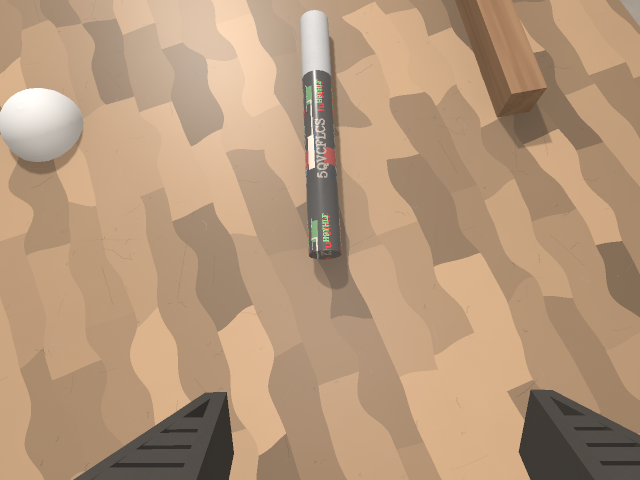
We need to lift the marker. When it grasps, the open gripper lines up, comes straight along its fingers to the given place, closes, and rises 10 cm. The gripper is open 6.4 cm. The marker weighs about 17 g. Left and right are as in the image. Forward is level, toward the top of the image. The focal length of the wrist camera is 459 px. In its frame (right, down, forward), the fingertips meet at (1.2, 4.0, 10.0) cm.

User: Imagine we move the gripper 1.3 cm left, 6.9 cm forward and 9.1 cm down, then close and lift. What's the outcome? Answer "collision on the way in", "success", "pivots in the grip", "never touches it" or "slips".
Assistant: never touches it

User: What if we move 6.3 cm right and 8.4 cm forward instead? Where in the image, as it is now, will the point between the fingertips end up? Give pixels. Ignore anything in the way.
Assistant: (597, 91)

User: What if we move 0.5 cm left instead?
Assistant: (352, 422)
